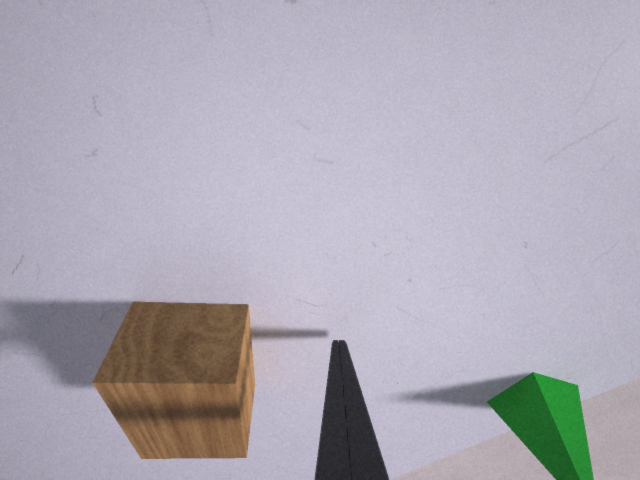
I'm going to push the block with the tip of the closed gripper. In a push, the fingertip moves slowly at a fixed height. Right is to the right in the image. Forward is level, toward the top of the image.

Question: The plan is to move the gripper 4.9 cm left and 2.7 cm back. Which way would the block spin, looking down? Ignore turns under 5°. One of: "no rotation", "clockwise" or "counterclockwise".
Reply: clockwise
